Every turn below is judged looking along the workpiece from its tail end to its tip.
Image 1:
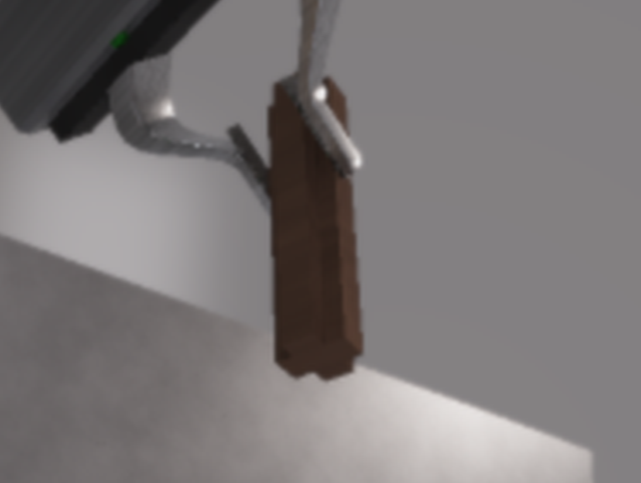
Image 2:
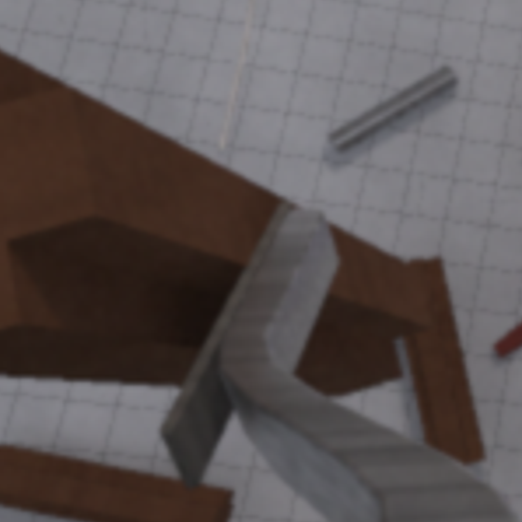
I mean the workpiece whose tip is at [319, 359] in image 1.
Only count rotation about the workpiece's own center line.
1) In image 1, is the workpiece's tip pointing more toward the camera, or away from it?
Toward

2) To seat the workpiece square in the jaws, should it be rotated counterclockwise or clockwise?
Clockwise

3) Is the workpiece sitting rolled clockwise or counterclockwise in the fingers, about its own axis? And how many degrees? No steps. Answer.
15° counterclockwise
